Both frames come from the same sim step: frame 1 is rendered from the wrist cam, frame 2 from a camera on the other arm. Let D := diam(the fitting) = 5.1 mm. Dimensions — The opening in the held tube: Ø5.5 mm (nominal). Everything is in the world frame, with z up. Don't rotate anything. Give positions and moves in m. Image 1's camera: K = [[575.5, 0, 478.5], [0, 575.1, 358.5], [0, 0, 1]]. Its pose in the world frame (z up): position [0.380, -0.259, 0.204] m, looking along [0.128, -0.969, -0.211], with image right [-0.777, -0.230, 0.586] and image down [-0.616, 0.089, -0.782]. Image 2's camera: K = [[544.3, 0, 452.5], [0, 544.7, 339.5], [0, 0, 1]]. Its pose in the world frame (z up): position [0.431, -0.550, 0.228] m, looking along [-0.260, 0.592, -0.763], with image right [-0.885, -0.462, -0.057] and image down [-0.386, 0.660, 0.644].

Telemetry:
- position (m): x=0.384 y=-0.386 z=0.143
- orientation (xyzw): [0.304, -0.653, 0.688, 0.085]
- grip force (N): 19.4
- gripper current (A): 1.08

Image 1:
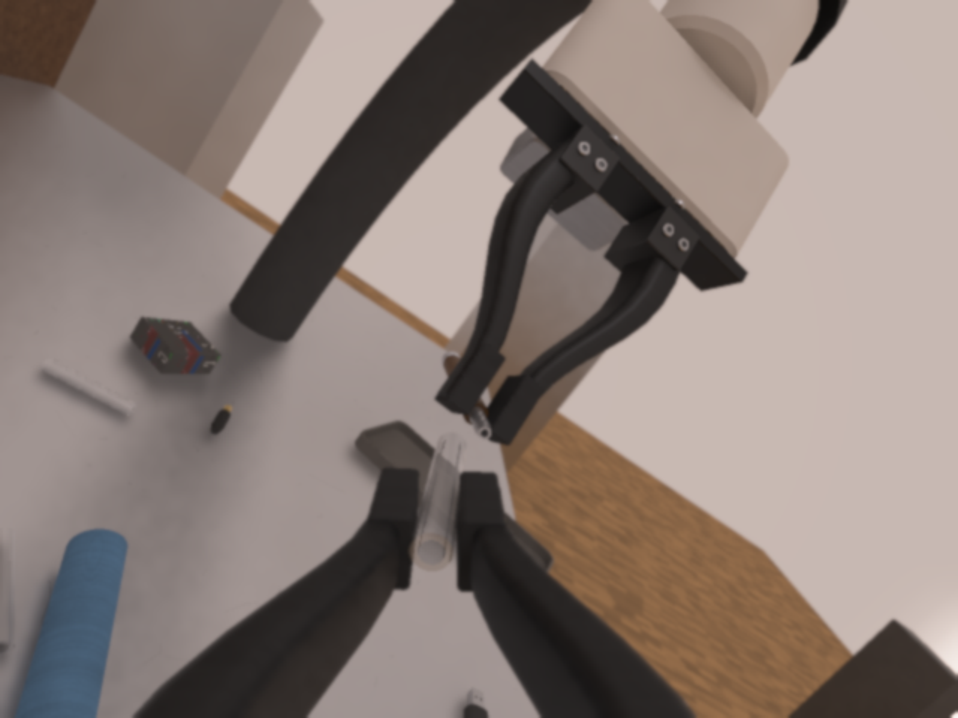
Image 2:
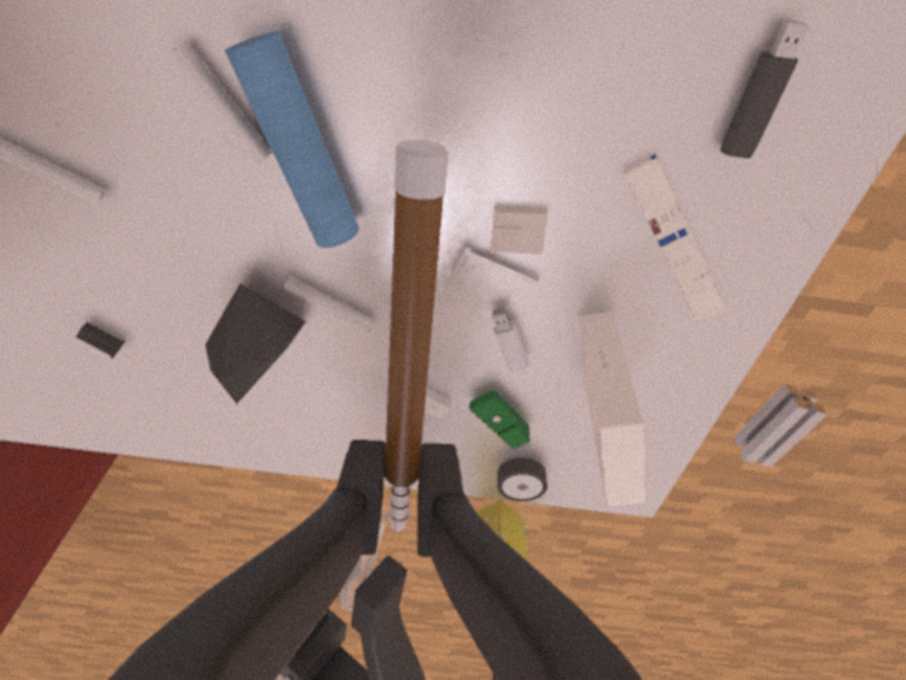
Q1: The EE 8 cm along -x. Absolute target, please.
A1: x=0.304 y=-0.386 z=0.143
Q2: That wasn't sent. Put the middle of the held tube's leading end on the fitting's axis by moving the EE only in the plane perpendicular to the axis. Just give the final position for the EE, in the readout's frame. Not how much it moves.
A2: x=0.377 y=-0.390 z=0.150
